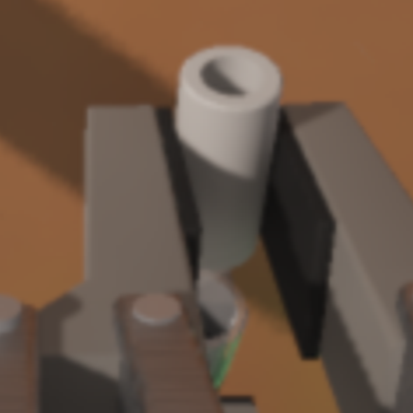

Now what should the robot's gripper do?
Swing the held spacer's rear end 7 degrees right and 3 degrees away from the camera, pivoting on its tip. Shift the held spacer 0.7 mm right and 2.2 mm toward the camera. Then guide it straight in.

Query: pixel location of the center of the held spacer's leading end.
(211, 236)

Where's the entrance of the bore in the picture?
(192, 305)

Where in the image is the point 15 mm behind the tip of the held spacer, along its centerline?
(221, 160)

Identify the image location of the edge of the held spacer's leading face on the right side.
(256, 246)

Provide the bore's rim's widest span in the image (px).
91

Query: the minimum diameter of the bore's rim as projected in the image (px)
66

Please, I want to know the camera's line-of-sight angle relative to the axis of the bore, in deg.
43

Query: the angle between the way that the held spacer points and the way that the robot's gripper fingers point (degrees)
74

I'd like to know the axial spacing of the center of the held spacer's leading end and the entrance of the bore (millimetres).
12.7

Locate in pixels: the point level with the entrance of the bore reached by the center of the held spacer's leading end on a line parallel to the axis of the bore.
(191, 294)
